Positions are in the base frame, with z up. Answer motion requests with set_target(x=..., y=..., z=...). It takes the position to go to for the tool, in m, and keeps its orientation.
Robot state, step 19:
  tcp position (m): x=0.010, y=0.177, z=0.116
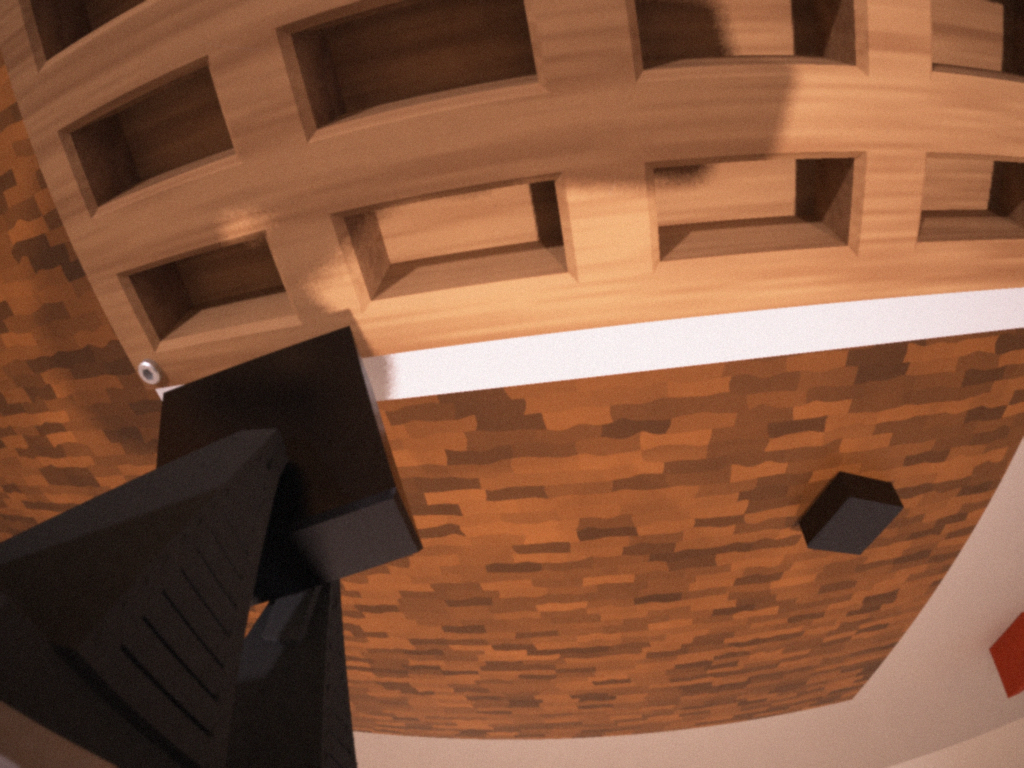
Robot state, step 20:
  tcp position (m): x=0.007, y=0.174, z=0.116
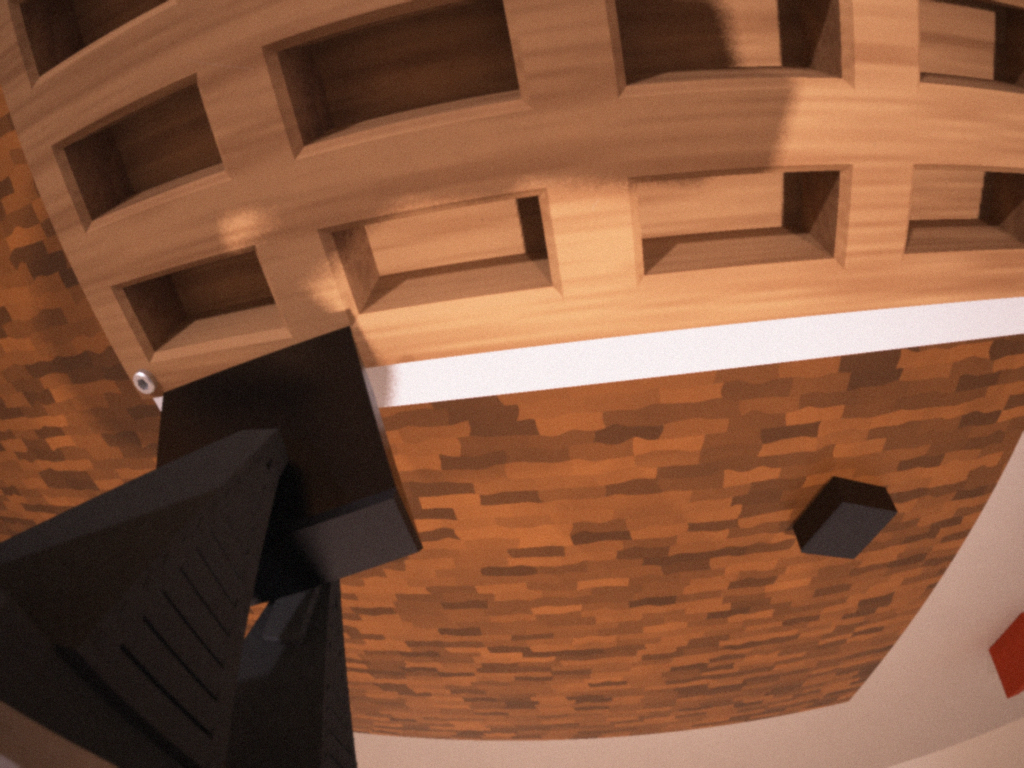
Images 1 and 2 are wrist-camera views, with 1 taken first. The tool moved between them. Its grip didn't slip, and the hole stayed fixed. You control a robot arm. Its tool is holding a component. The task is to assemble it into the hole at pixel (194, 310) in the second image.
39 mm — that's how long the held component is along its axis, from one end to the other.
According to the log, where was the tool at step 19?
x=0.010, y=0.177, z=0.116
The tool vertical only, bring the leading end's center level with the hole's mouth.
set_target(x=0.007, y=0.174, z=0.101)
